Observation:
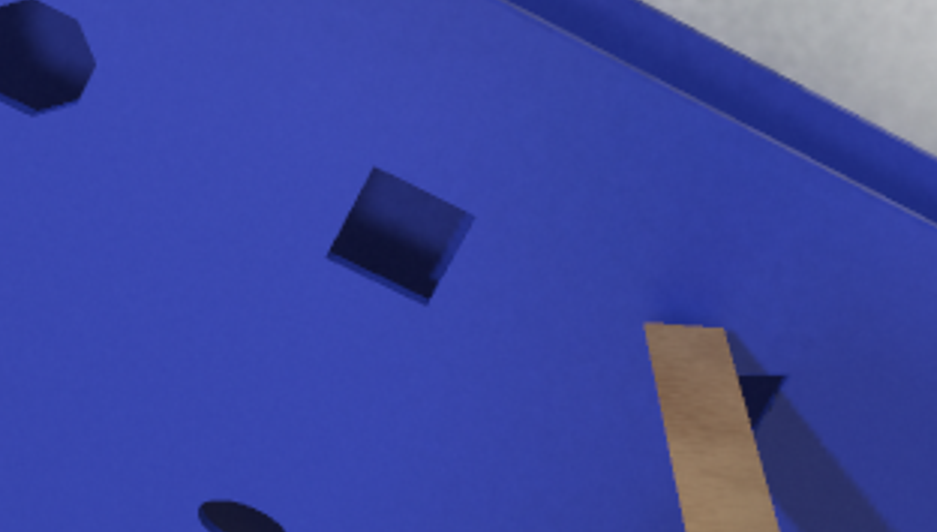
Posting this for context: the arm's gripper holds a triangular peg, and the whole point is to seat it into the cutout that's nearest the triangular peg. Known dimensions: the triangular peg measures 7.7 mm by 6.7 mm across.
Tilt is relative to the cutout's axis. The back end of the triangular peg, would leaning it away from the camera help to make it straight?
No
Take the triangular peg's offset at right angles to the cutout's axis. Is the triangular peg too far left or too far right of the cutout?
left
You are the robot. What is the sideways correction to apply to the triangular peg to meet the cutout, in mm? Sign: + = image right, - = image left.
+5.9 mm
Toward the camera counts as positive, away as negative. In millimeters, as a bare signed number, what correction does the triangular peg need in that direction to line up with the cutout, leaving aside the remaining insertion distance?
-7.5
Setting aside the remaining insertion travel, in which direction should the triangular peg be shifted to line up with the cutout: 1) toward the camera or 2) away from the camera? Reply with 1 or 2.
2
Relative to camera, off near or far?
Near
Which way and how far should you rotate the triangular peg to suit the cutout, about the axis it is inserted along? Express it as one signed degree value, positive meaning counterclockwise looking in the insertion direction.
+10°
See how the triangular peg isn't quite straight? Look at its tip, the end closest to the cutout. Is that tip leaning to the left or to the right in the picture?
Left
